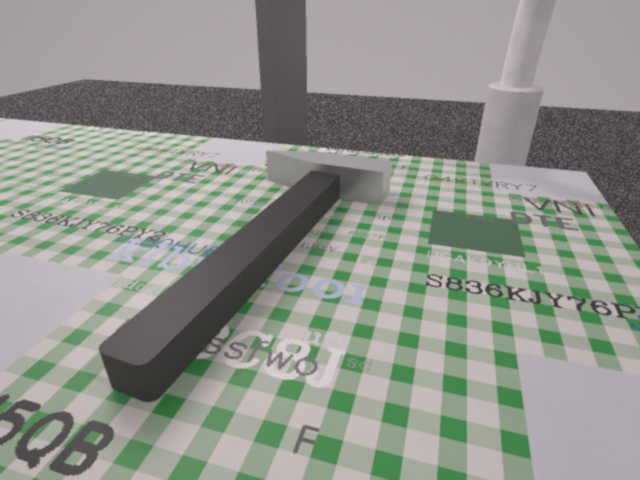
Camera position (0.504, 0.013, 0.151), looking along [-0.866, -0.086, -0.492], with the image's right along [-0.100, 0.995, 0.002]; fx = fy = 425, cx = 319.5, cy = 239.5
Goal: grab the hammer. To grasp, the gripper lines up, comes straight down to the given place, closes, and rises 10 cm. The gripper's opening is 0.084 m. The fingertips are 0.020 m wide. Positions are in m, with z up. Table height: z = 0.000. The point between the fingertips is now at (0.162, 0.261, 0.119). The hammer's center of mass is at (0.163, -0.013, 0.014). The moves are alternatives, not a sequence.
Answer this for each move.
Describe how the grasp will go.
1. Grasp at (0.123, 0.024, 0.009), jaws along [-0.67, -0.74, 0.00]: A finger catches its edge, and pushes it aside.
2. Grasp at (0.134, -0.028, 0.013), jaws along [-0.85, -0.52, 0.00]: A finger hits the hammer on the way in.
